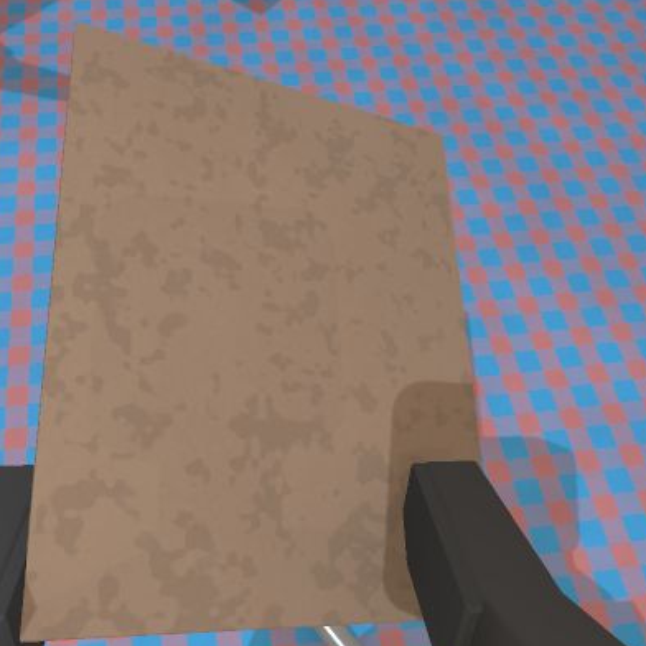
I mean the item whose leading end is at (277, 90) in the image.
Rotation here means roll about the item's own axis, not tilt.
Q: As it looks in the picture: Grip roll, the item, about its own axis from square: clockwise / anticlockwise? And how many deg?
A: 20.8° clockwise
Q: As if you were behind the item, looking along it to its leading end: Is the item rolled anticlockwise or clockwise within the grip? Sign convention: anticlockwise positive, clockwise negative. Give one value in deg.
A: -20.8
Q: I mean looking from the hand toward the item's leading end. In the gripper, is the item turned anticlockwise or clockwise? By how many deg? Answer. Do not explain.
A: 20.8° clockwise
